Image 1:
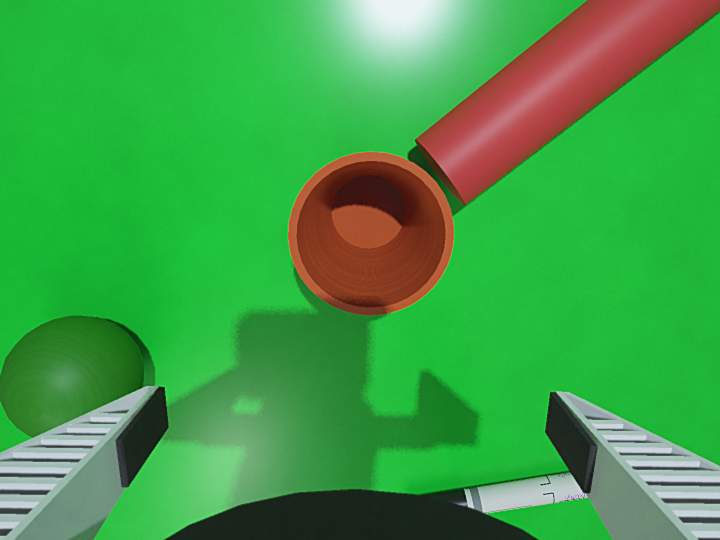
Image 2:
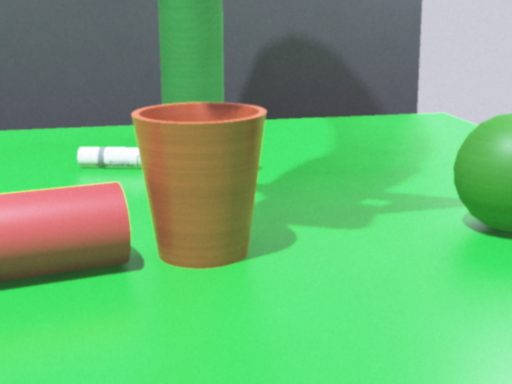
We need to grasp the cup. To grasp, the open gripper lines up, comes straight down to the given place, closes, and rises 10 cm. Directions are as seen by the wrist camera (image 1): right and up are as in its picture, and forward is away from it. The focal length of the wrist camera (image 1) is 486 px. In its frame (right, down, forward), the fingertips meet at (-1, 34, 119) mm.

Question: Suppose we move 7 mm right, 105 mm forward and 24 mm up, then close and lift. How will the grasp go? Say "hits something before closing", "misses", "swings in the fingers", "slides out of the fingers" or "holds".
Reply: slides out of the fingers

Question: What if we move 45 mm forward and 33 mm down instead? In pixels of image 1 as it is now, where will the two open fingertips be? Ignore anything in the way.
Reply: (220, 465) and (495, 469)

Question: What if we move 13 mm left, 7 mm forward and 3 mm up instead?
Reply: (126, 387) and (484, 392)

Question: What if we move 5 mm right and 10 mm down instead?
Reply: (186, 446) and (566, 451)

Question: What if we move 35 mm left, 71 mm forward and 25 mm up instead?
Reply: (150, 292) and (388, 295)
